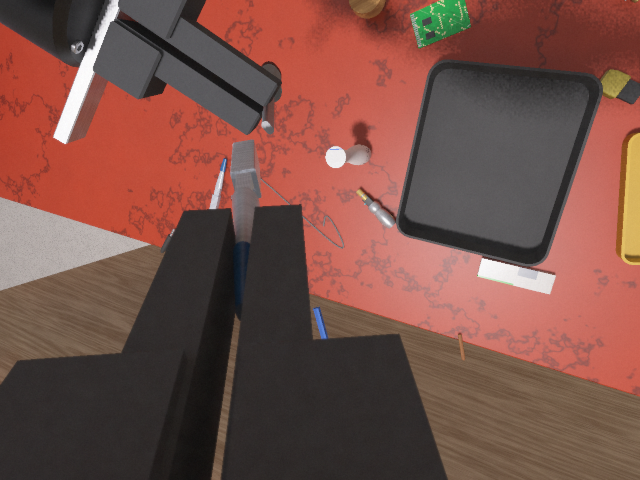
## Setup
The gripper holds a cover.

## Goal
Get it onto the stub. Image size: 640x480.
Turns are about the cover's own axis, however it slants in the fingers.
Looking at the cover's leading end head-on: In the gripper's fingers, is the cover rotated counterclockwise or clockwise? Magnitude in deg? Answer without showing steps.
Clockwise, 6°
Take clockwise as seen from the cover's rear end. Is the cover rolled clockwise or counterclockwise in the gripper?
Counterclockwise
